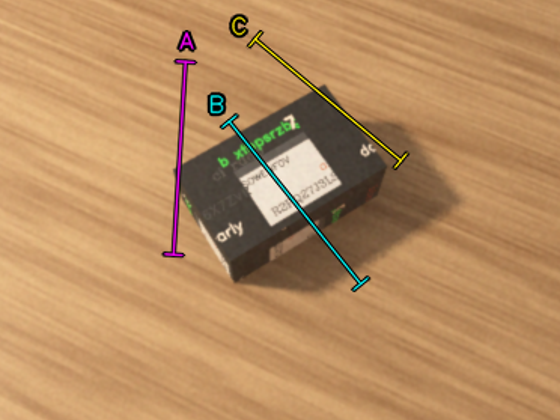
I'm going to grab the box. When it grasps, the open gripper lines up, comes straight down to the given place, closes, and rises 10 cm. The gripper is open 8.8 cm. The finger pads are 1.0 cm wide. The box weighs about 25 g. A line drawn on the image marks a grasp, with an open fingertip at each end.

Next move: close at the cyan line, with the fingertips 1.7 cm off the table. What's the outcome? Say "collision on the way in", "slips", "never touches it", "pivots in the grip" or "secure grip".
secure grip
